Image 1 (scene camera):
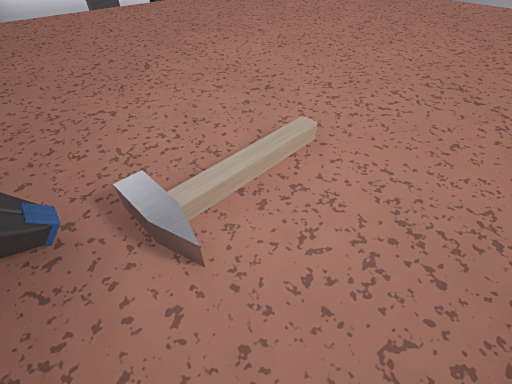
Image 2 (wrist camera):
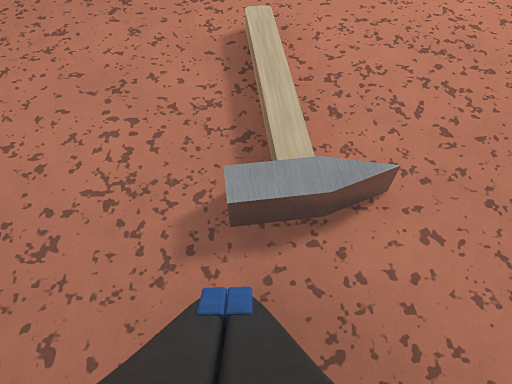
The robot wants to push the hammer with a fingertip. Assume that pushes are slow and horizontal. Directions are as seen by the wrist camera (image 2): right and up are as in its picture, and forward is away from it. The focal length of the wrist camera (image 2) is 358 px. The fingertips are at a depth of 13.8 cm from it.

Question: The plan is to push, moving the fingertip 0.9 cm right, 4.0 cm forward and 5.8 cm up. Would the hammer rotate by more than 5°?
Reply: Yes
